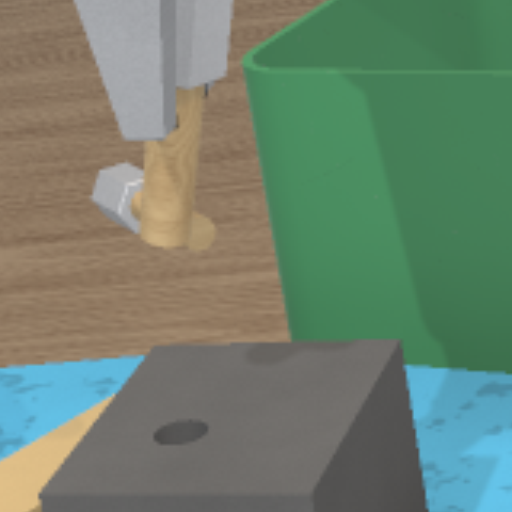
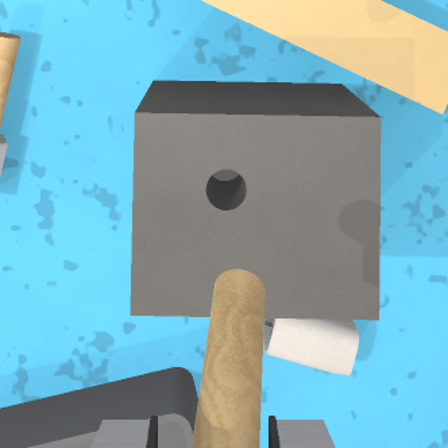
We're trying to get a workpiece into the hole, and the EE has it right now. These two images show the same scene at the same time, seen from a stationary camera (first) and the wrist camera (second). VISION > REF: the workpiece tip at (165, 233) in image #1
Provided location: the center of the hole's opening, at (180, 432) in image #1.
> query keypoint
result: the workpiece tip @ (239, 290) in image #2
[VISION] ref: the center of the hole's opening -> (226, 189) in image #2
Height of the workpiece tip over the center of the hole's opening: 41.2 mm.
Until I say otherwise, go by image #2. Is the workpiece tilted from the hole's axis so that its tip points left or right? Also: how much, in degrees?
8 degrees right
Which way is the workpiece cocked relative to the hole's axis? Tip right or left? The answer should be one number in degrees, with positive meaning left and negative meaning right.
-8
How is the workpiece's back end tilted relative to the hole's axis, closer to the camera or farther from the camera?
farther
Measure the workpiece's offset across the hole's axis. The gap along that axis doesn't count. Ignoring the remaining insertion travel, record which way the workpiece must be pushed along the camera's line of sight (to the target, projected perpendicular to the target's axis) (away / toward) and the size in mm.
Toward, 4 mm
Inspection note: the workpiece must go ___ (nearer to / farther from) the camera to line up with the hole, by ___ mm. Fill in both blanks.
Nearer to, 4 mm
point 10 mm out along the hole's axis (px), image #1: (171, 386)
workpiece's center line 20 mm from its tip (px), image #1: (172, 142)
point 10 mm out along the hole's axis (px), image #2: (227, 205)
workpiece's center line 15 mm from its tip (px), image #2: (233, 362)
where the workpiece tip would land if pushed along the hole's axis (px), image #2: (232, 204)
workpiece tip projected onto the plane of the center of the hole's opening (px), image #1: (202, 428)
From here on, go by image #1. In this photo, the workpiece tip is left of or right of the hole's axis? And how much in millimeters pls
4 mm right
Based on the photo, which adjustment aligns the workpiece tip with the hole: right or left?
left
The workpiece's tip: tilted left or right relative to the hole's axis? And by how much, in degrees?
13 degrees left
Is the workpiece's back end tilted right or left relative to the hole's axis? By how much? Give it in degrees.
13 degrees right
